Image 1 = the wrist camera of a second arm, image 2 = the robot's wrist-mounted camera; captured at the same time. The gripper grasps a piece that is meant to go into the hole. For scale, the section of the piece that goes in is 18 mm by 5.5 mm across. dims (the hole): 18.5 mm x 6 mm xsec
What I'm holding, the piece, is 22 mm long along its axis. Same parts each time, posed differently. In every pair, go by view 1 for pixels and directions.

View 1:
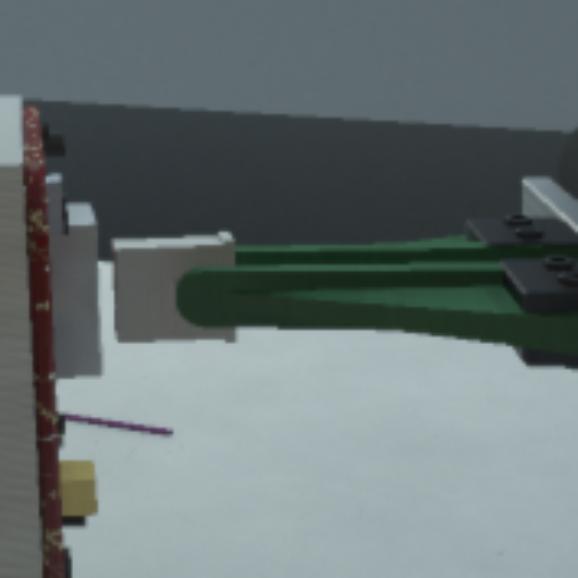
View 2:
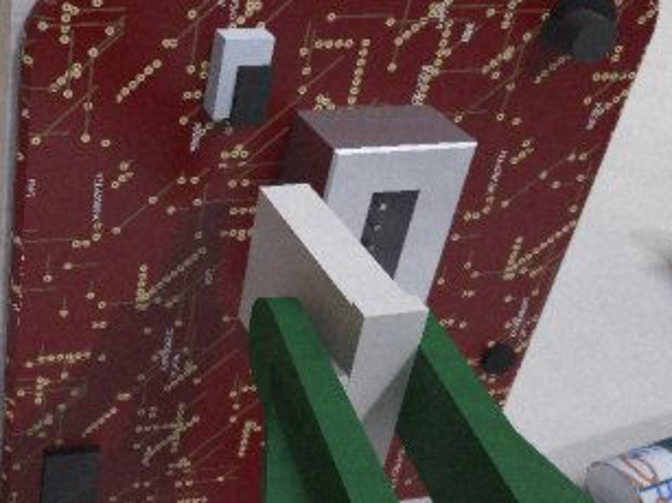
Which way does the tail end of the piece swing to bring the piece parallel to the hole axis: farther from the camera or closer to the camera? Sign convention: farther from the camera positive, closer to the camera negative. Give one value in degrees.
0

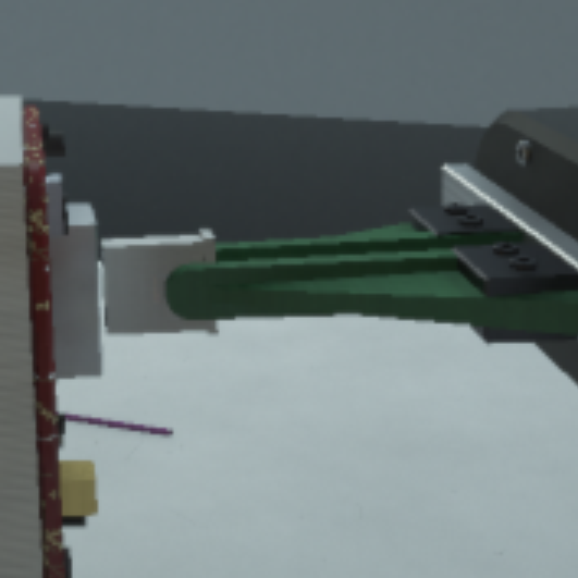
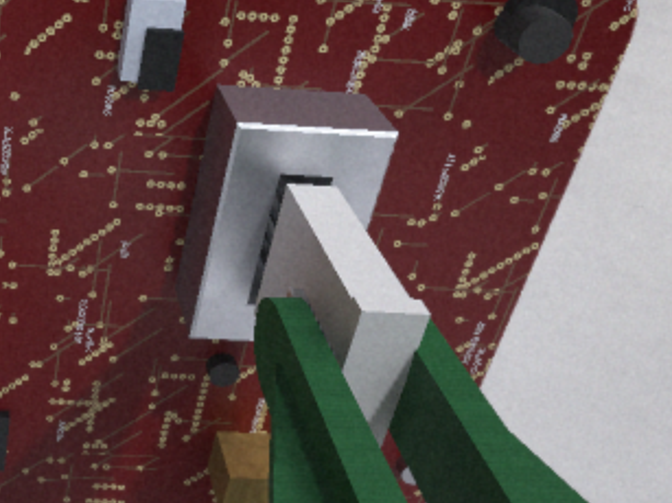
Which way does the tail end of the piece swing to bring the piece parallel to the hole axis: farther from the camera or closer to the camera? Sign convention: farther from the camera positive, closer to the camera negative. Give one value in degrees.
0

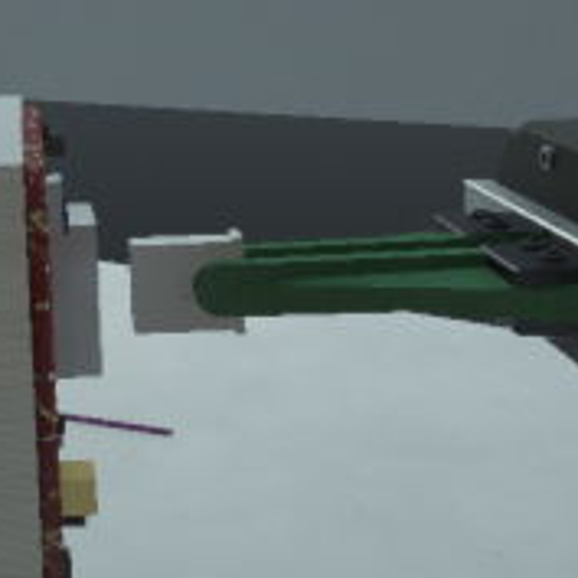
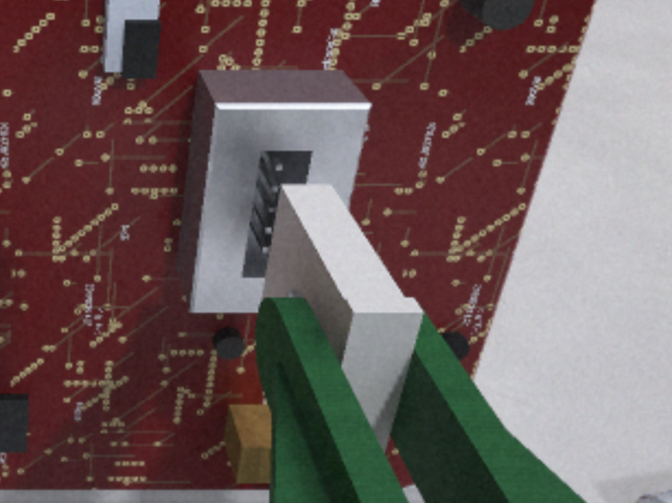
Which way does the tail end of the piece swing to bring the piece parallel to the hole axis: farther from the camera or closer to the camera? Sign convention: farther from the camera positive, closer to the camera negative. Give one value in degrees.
0

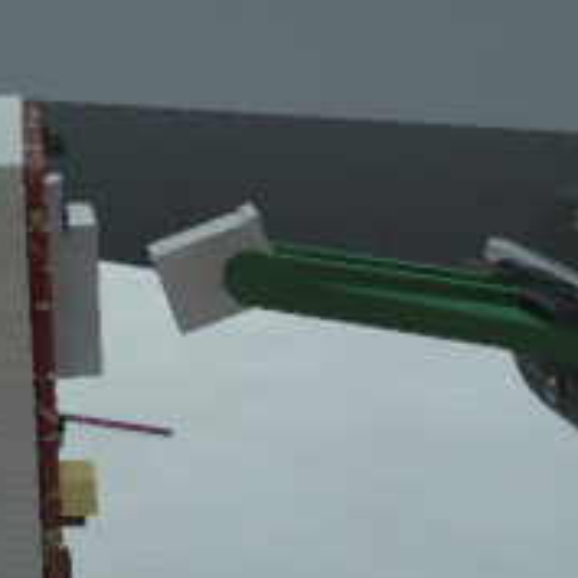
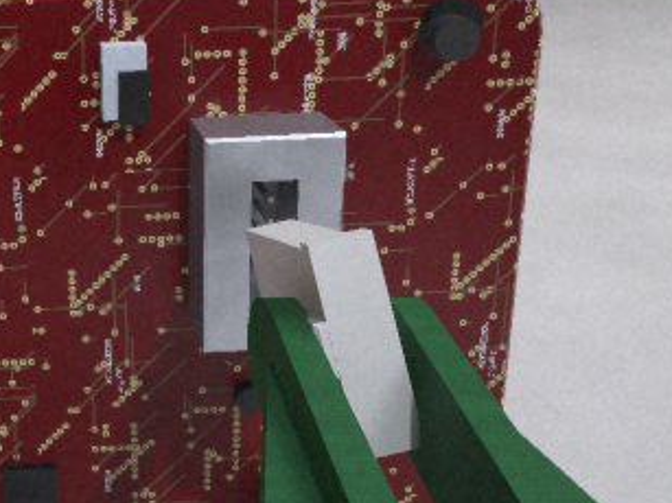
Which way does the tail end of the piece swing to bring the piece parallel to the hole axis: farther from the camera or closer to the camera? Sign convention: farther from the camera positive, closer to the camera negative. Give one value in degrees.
+4
